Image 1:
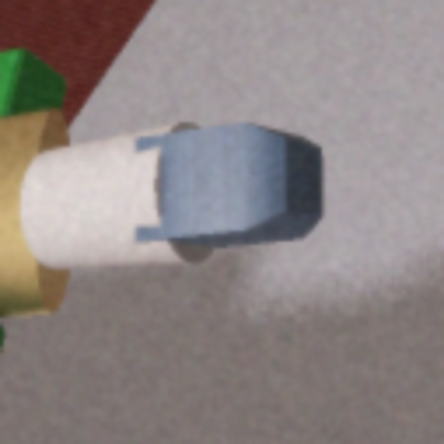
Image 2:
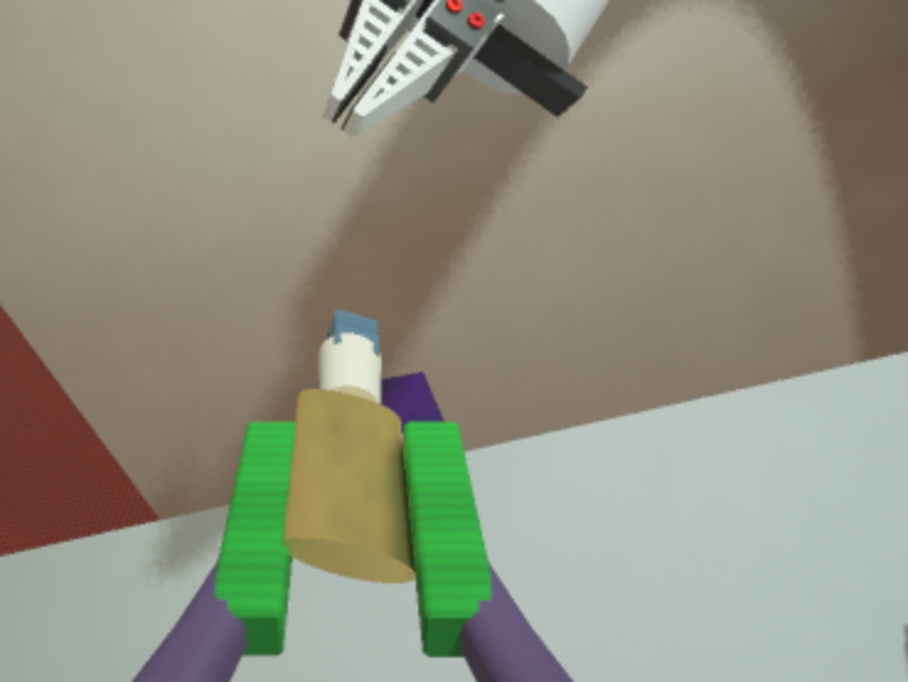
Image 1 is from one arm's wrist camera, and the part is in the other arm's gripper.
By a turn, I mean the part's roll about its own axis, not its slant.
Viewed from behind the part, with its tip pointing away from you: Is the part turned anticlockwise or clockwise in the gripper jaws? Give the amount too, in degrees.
Clockwise, 18°
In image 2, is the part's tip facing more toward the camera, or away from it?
Away
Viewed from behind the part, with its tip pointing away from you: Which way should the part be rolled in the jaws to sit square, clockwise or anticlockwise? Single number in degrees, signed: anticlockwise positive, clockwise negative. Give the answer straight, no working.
18
